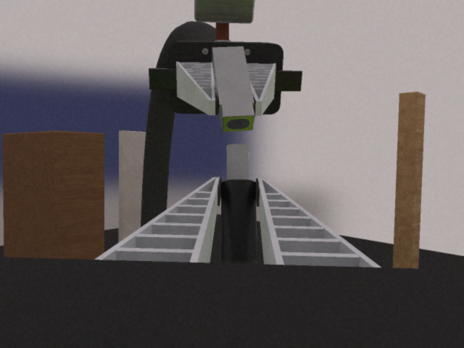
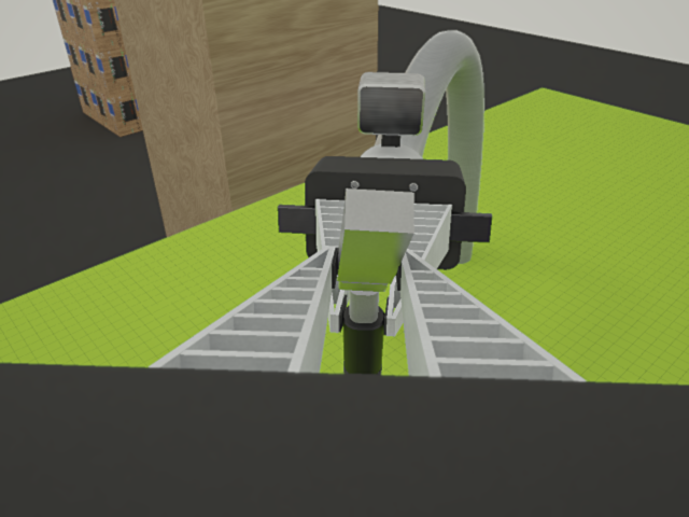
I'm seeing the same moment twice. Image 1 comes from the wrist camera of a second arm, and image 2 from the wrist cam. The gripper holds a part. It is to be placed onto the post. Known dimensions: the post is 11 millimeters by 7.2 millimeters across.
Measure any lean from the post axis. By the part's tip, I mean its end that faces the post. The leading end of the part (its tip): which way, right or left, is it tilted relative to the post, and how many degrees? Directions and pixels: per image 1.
Right, 6°
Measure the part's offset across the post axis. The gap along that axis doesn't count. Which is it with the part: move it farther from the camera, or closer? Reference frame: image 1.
Move it closer to the camera, 4.2 mm.
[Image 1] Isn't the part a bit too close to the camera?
No
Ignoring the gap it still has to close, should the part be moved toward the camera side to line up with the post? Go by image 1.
Yes
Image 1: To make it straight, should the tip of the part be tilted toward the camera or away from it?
The tip should be tilted 19° away from the camera.
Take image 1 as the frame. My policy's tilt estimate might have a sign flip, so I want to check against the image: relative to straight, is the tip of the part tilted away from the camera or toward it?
The tip is tilted toward the camera.
